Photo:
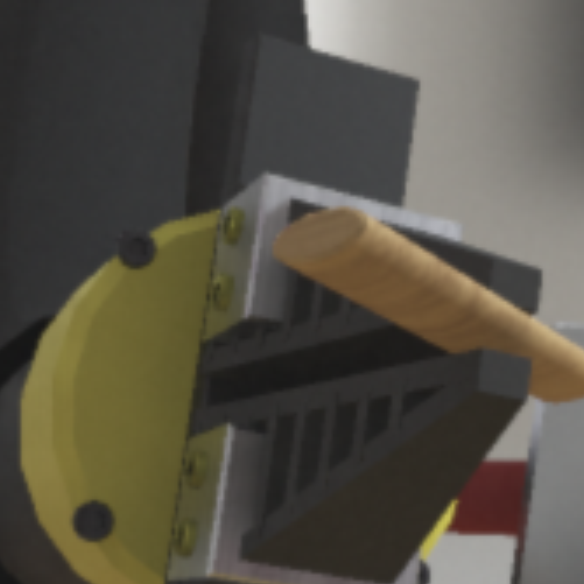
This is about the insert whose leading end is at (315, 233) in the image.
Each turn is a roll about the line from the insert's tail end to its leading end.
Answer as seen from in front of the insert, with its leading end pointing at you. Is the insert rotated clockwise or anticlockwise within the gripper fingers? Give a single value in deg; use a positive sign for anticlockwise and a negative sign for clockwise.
13
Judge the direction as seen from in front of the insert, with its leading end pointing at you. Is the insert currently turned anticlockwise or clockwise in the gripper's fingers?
Anticlockwise
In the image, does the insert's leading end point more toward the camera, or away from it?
Toward
